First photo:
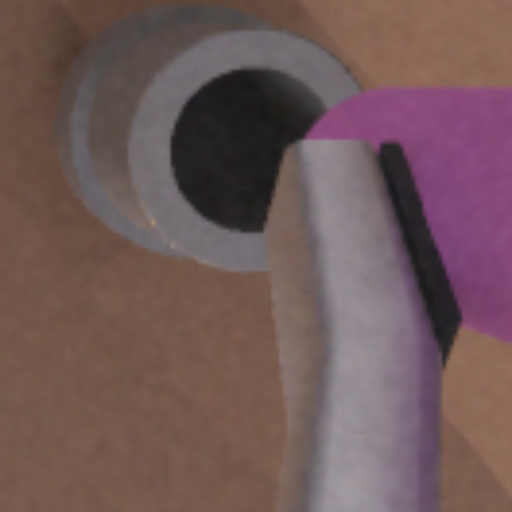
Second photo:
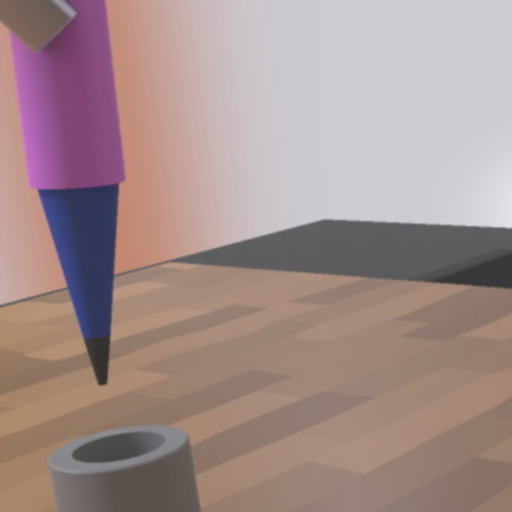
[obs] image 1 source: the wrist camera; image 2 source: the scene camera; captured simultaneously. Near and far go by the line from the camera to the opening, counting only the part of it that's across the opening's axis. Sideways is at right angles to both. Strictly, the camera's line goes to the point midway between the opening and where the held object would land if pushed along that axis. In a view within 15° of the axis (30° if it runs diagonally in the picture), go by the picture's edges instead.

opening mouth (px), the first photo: (253, 150)
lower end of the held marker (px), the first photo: (283, 170)
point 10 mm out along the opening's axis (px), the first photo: (277, 157)
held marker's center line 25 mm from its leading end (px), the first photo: (349, 182)
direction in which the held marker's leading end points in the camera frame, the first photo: [0.04, -0.06, 1.00]
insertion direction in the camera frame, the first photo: [0.02, -0.10, 0.99]
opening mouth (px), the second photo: (119, 446)
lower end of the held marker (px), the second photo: (102, 384)
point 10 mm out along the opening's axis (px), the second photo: (110, 398)
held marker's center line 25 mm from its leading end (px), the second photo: (87, 256)
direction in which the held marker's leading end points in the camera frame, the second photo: [0.04, 0.97, 0.22]
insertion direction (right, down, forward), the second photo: [0.08, 0.96, 0.25]
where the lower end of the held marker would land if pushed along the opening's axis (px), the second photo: (113, 447)
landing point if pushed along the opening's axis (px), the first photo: (252, 159)

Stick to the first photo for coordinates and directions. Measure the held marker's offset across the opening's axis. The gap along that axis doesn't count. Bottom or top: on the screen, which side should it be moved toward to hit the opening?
top

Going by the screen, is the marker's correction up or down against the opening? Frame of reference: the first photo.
The correction is up on the screen.

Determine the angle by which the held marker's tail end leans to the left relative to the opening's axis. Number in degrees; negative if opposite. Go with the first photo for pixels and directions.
1.3

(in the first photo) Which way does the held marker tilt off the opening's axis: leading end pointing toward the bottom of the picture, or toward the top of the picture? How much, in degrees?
2.6° down
